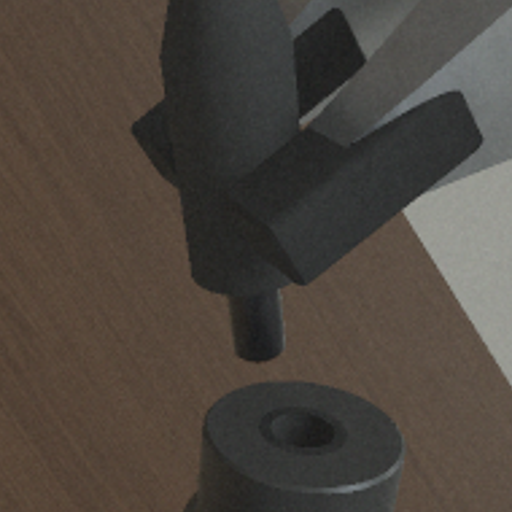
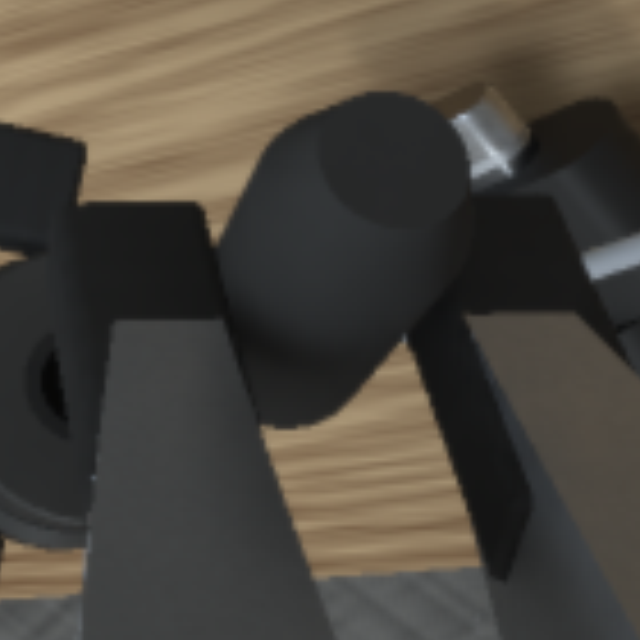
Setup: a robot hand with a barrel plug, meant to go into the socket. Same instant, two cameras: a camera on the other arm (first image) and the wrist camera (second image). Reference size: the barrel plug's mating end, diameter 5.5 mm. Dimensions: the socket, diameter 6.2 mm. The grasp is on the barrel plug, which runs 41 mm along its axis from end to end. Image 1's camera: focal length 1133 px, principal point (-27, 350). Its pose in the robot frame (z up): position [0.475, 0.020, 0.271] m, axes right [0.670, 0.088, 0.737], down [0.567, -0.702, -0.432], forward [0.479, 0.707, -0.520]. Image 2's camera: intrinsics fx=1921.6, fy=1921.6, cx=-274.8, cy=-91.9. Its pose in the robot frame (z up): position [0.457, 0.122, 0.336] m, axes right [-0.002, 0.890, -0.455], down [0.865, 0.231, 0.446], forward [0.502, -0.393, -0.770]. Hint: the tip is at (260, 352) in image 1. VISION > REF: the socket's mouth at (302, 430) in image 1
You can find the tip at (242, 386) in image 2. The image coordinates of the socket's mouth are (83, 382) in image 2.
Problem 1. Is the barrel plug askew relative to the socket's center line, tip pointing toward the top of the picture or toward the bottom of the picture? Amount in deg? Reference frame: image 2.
Down, 11°
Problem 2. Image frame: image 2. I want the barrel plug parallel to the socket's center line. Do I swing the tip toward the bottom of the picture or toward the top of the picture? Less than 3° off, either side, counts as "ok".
Up
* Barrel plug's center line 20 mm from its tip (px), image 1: (240, 186)
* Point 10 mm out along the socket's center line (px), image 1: (314, 344)
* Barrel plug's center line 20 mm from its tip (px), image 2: (304, 293)
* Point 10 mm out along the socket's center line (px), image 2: (101, 369)
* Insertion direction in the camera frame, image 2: [0.06, 0.32, 0.94]
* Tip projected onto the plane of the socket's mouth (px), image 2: (234, 389)
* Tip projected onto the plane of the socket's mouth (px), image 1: (257, 376)
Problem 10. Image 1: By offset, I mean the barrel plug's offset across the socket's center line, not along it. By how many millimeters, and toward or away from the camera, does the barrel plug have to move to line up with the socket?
9 mm toward the camera.
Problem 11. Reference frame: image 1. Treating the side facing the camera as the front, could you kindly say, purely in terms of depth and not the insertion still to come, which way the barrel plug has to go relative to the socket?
Toward the front
